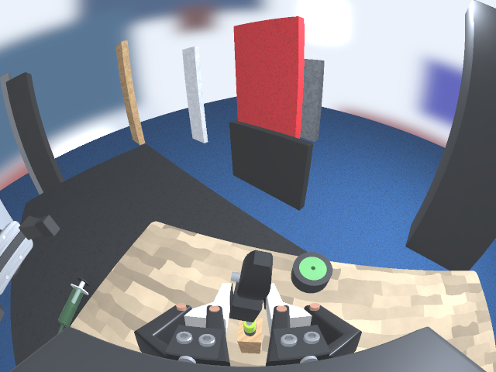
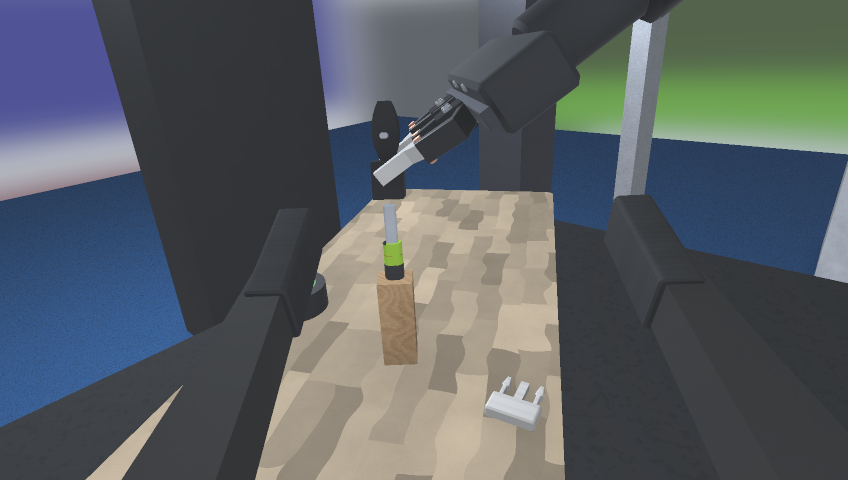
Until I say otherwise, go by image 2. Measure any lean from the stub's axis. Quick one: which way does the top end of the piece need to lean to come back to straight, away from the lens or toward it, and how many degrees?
Toward the lens, 10.4°
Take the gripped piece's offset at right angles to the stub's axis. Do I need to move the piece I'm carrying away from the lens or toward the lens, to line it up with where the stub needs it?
I need to move it away from the lens.
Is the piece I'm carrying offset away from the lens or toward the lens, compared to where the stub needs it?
It's offset toward the lens.
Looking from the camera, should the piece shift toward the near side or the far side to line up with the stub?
Far side
